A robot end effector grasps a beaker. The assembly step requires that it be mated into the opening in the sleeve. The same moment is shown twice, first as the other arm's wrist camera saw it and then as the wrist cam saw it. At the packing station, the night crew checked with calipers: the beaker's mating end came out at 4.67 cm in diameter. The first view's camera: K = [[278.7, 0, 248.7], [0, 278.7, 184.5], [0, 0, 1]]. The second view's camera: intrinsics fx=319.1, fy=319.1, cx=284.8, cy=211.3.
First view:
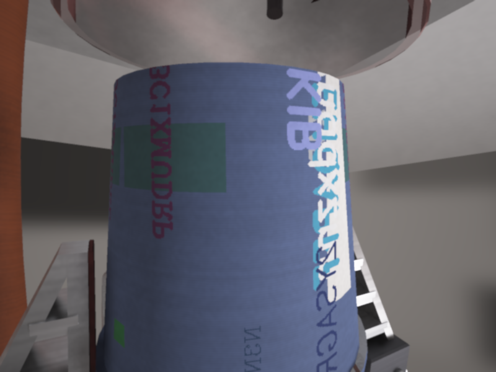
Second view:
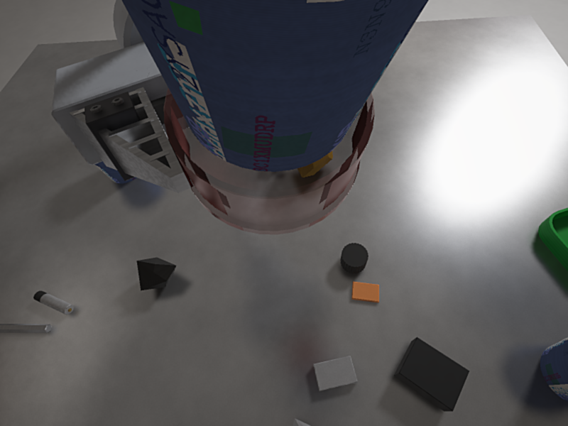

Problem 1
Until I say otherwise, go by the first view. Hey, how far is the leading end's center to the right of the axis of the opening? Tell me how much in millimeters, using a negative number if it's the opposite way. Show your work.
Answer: Leading end at [232, 94], opening at [242, 48]
Gap along the axis ≈ 8.2 mm
Pushed straight in, it lands at [233, 55]
Its miss has a component of 8.7 px to the left
Scale that way ≈ 4.81 px/mm
Offset = 8.7 / 4.81 = 1.8 mm
So: -1.8
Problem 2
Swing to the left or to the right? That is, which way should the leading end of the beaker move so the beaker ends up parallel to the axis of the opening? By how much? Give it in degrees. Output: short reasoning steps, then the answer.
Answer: Leading end at [232, 94]
50 mm back along its center line: [234, 307]
If it were straight, that would be at [224, 310]
The difference has a component of 9.8 px to the right
At about 4.16 px/mm, that's 9.8 / 4.16 = 2.4 mm
Its back end leans asin(2.4 / 50) = 3° that way, so its leading end points to the left
So: right, 3°
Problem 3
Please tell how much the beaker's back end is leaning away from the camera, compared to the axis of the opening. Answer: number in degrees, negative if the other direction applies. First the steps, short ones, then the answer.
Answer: If it were straight, the beaker would be seen about 78° from end-on
It's seen about 80° from end-on
Its back end leans 80 - 78 = 2° further from the camera, so its leading end points nearer to the camera
So: 2
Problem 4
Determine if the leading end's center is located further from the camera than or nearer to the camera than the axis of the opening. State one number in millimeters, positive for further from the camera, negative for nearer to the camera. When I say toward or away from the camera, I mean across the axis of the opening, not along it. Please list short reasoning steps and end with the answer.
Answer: The first view: leading end at [232, 94], opening at [242, 48]
The second view: leading end at [269, 95], opening at [269, 101]
Let g be the gap along the axis, d the offset away from the first view's camera, and s the offset to the right in the first view
s ≈ -1.8 mm
In the first view it looks 9.2 mm out along the axis: 0.94 g + 0.34 d + 0.01 s = 9.2
In the second view it looks 1.6 mm out along the axis: 0.64 g - 0.71 d + 0.3 s = 1.6
Solving: g = 8.2 mm, d = 4.4 mm
So: 4.4
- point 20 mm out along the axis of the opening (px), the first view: [238, 148]
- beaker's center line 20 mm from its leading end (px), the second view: [271, 30]
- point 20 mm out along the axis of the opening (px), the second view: [267, 46]
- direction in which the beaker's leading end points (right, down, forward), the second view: [-0.07, 0.36, 0.93]
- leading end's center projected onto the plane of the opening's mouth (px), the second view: [270, 114]
